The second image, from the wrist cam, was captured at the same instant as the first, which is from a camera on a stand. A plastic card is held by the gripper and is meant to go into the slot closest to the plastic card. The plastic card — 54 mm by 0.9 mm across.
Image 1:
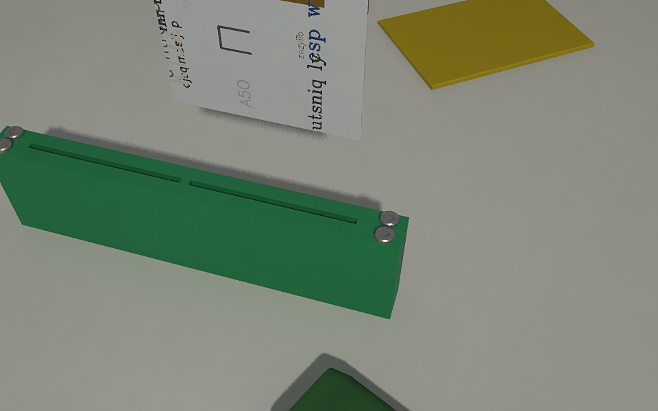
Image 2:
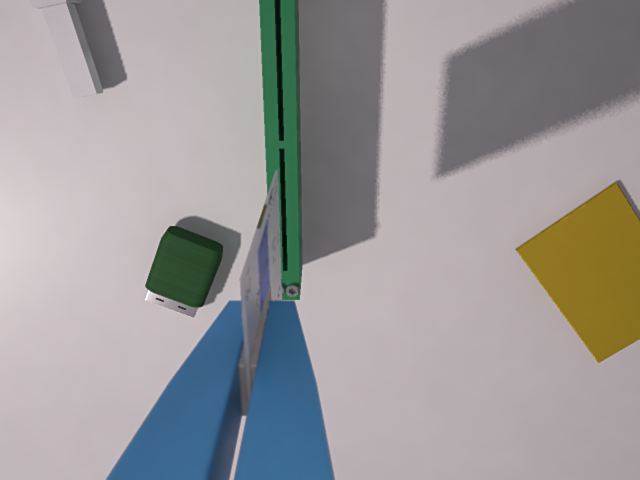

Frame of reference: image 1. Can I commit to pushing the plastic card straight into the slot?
Yes. It's lined up and straight, so push it straight in.
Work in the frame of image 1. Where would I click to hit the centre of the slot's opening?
(271, 201)
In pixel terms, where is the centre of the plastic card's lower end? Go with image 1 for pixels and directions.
(265, 119)
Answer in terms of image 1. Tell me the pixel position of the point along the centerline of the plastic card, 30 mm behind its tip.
(257, 25)
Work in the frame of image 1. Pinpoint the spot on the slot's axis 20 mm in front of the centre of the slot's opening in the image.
(267, 155)
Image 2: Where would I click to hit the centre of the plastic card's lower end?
(279, 241)
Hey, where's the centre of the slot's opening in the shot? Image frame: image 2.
(283, 212)
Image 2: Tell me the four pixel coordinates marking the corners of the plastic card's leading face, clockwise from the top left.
(275, 174), (278, 174), (282, 302), (279, 302)
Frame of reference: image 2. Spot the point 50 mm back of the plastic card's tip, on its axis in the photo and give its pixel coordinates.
(265, 308)
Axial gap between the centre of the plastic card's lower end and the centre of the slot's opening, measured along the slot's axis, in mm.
33.1 mm
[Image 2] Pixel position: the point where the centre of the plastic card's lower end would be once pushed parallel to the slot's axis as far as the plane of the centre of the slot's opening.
(284, 212)
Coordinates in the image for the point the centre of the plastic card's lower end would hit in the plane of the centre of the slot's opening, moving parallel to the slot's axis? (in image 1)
(272, 200)
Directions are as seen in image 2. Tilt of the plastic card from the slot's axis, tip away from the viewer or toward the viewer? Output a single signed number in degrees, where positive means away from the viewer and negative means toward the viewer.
0
